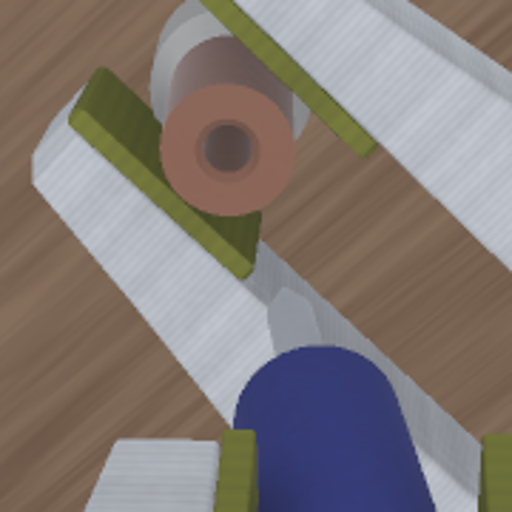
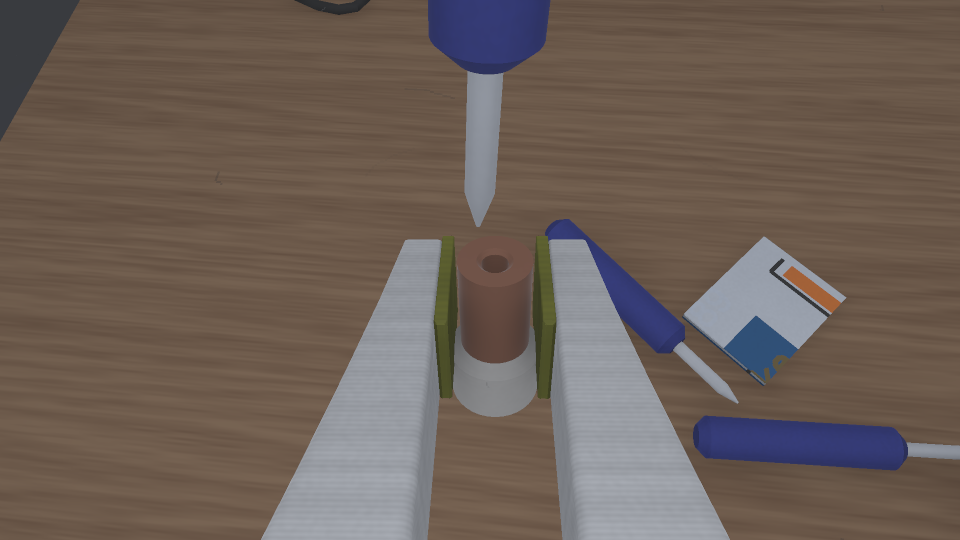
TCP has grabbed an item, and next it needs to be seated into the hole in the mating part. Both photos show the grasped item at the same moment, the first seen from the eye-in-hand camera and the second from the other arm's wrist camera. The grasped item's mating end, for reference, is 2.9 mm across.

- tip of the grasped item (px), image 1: [284, 290]
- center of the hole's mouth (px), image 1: [227, 151]
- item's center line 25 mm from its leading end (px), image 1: [327, 464]
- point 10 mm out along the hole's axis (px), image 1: [224, 198]
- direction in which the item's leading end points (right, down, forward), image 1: [-0.13, -0.48, 0.87]
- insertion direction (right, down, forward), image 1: [-0.05, -0.48, 0.88]
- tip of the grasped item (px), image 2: [478, 225]
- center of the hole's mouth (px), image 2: [495, 260]
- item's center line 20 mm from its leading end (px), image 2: [487, 32]
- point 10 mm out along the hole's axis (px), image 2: [495, 190]
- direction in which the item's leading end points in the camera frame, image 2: [-0.04, 0.69, 0.72]
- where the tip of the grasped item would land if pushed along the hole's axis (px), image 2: [479, 300]
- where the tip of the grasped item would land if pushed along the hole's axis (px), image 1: [282, 234]

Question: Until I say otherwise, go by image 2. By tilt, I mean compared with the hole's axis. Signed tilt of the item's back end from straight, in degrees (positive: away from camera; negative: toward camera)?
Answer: -4°

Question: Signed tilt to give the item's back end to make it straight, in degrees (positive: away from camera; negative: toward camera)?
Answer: +4°

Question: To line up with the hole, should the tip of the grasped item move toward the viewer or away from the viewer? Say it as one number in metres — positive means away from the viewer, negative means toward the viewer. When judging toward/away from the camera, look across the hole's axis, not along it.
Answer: 0.0066

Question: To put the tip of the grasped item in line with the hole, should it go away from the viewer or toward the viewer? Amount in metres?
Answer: away, 0.0066 m

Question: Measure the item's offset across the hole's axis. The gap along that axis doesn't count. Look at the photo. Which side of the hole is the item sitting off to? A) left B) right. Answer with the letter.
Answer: A

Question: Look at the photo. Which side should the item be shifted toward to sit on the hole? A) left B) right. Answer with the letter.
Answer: B

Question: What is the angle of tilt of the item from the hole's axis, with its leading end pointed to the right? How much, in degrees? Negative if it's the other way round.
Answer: -3

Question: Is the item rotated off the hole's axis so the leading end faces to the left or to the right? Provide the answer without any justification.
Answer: left

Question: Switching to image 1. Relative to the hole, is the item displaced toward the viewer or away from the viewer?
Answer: Away from the viewer

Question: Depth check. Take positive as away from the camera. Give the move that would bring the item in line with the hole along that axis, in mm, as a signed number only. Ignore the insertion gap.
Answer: -5.7
